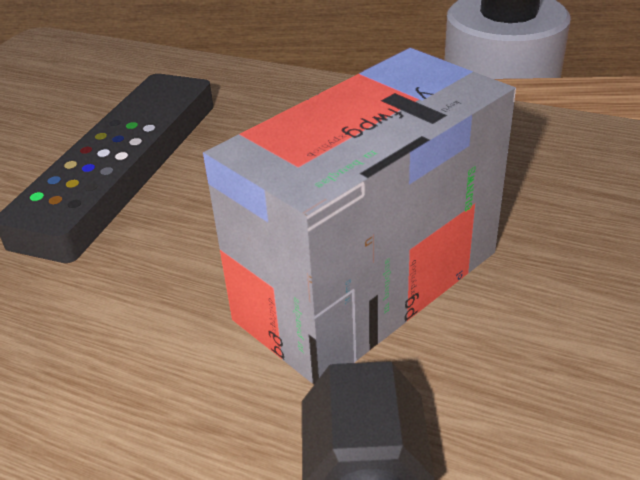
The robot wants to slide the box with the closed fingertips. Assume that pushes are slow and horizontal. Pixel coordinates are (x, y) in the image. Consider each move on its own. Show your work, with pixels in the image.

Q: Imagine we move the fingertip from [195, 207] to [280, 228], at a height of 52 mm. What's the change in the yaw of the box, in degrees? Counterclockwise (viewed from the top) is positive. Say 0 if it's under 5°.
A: Center of mass: [367, 208]
Looking along the push, its line passes 32 mm right of the center of mass.
Pushing on the right turns it counterclockwise.
Answer: 23

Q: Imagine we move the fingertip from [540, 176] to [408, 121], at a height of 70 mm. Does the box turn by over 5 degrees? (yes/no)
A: Center of mass: [367, 208]
Looking along the push, its line passes 40 mm right of the center of mass.
Pushing on the right turns it counterclockwise.
Answer: yes
